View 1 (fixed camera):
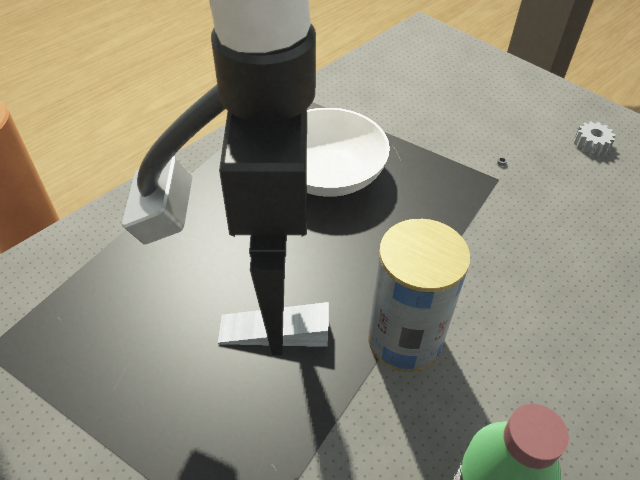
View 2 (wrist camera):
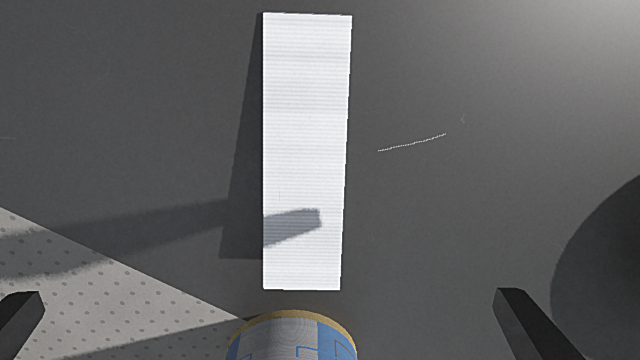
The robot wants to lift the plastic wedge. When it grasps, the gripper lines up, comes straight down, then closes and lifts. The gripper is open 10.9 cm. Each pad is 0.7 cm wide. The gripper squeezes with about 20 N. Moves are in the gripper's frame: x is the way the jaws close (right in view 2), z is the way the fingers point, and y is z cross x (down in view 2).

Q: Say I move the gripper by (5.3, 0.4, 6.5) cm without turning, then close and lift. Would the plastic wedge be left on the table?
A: Yes

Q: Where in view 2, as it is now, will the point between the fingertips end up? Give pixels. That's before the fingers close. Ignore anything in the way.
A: (424, 186)

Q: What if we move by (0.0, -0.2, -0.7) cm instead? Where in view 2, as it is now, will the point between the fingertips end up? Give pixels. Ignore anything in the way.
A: (267, 312)
